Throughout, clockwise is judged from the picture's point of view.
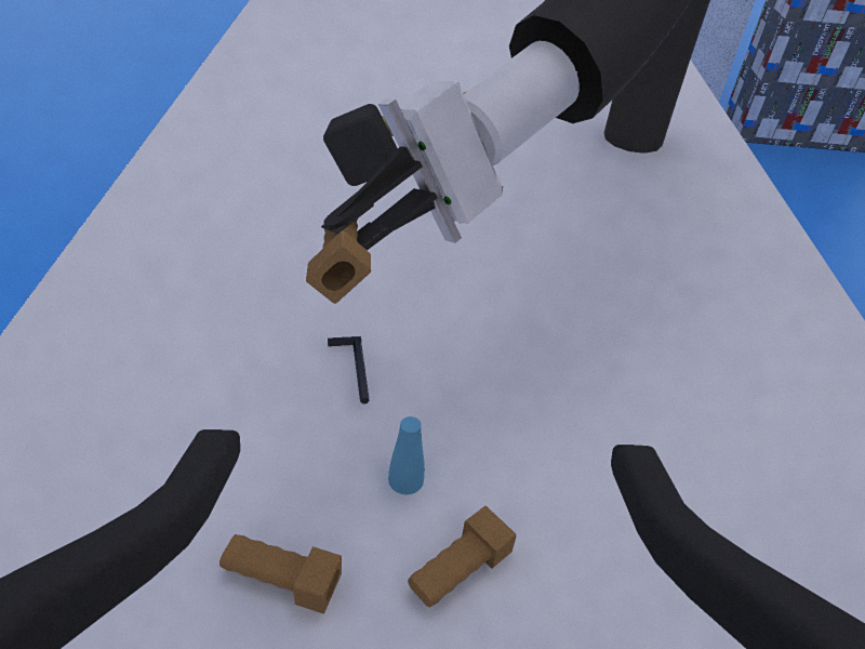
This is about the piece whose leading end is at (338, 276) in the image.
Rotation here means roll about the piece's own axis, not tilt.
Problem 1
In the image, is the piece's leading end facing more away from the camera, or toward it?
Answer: toward
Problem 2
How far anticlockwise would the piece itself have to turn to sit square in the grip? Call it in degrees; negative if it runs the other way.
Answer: -19
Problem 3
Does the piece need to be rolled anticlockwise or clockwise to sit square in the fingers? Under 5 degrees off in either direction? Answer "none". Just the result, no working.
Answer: clockwise
